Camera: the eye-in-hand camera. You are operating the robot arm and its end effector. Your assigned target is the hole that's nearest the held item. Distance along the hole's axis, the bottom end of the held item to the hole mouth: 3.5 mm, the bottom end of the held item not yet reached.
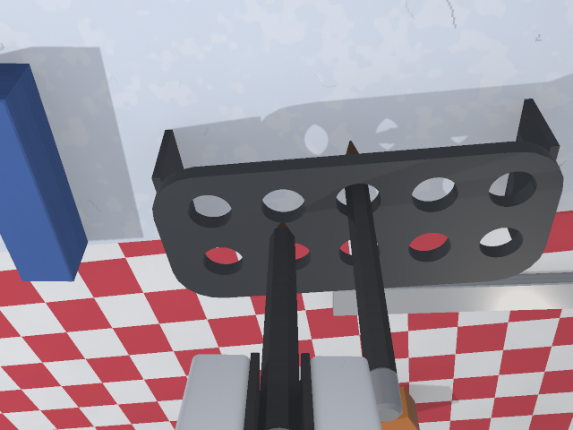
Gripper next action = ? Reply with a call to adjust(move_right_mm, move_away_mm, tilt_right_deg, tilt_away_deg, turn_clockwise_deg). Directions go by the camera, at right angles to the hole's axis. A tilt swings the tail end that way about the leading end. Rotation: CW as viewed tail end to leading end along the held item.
adjust(0.2, -4.2, 0, 21, 0)
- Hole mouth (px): [283, 206]
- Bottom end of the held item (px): [282, 221]
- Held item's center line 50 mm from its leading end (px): [281, 293]
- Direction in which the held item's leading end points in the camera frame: [0.00, -0.38, 0.92]
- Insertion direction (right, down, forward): [0.01, -0.68, 0.73]
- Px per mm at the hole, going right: 2.8
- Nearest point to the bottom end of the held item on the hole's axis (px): [283, 213]
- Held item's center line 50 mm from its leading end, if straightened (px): [280, 341]
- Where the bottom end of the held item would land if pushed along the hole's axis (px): [282, 215]
